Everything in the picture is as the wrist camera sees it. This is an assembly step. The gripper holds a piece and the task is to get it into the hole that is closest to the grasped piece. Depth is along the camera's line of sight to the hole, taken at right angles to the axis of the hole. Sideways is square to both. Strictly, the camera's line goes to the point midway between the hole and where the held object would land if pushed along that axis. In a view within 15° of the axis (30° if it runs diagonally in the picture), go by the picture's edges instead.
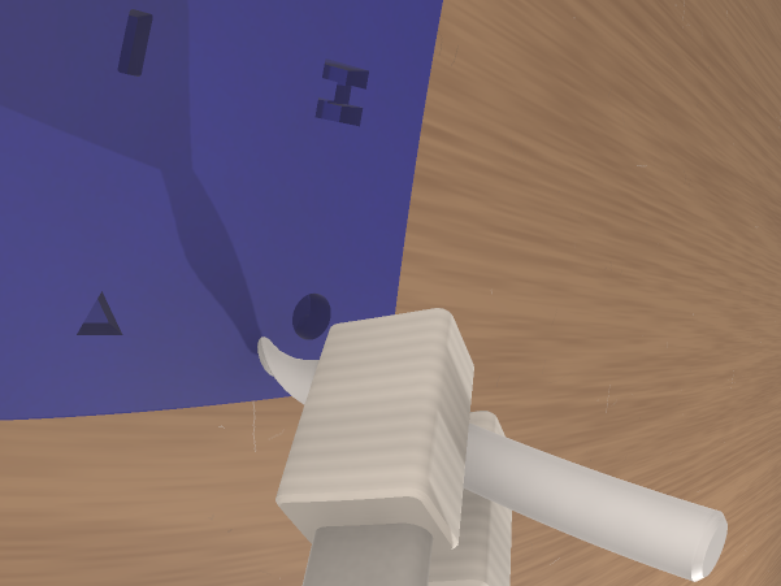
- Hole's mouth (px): (312, 316)
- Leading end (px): (269, 356)
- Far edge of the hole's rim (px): (328, 325)
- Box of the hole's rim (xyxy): [292, 293, 330, 339]
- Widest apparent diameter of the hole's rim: 48 px
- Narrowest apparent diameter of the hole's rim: 37 px
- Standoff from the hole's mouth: 2.0 mm
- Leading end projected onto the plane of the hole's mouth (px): (261, 352)
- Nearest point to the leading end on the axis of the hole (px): (320, 320)

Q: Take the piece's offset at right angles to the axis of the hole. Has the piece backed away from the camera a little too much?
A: No

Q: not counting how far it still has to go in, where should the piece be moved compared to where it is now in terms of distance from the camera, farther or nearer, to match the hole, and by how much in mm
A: farther, 5.6 mm

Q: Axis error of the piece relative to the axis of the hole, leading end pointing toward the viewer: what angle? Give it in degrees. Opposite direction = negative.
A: 0.1
